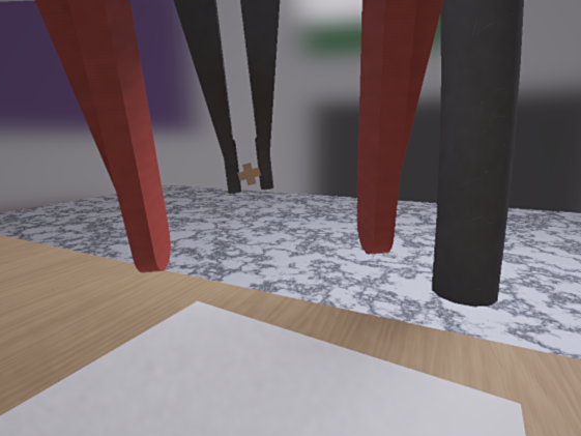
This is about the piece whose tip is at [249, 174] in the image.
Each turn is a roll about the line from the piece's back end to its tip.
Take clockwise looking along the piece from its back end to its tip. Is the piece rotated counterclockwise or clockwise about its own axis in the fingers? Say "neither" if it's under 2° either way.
Clockwise

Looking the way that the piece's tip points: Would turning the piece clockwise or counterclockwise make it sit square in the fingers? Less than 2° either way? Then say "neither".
Counterclockwise
